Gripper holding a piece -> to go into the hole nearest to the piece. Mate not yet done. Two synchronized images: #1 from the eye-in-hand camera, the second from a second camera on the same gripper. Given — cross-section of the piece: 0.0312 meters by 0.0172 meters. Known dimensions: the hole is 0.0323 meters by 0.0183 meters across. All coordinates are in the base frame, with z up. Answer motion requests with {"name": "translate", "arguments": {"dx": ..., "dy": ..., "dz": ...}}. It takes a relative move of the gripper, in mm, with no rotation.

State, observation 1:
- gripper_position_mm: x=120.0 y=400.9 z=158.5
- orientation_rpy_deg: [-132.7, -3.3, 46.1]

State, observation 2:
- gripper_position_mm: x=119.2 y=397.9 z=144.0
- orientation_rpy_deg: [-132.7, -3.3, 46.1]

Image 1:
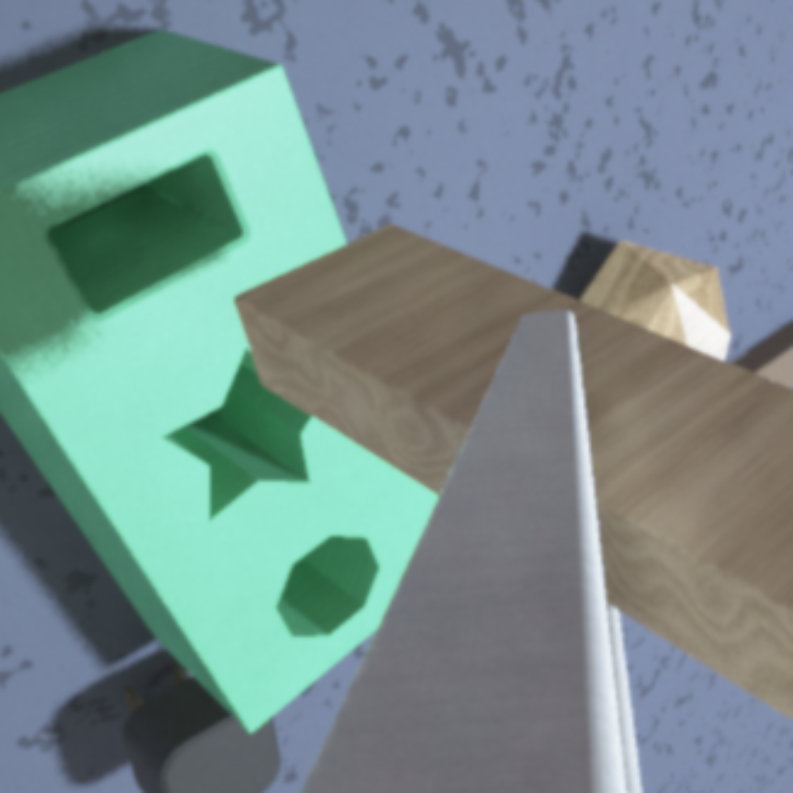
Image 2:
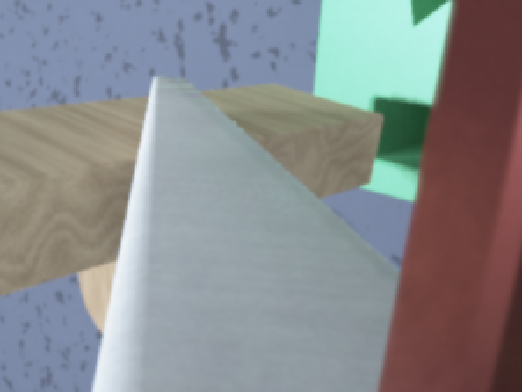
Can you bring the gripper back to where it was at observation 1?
{"name": "translate", "arguments": {"dx": 0.8, "dy": 3.0, "dz": 14.5}}
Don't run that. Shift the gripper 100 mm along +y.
{"name": "translate", "arguments": {"dx": 0.0, "dy": 100.0, "dz": 0.0}}
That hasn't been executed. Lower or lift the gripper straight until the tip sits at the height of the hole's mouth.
{"name": "translate", "arguments": {"dx": 0.0, "dy": 0.0, "dz": -42.8}}
